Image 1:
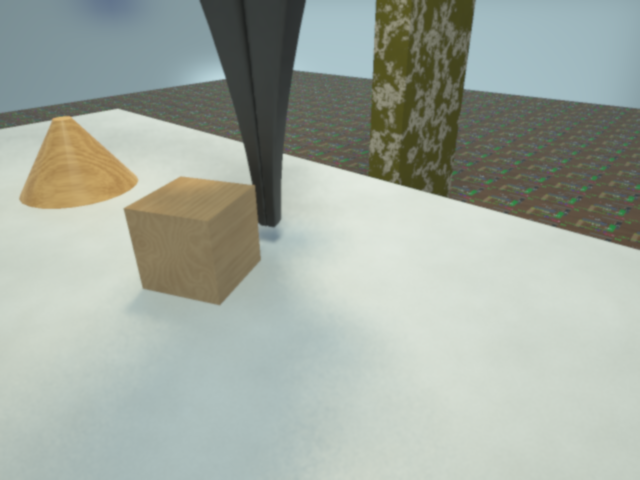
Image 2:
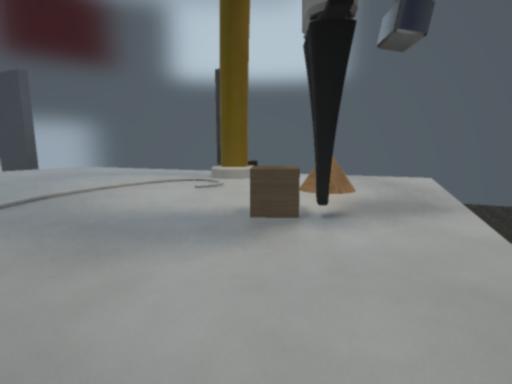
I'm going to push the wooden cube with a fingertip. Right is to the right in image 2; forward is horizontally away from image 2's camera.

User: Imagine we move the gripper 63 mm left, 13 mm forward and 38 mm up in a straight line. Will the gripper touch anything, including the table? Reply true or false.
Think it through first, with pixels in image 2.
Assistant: Path of the gripper's tip: (322, 204) to (240, 154)
Height above the table: 10 mm to 48 mm
After 16 mm, a finger hits the wooden cube at (299, 168).
Answer: true
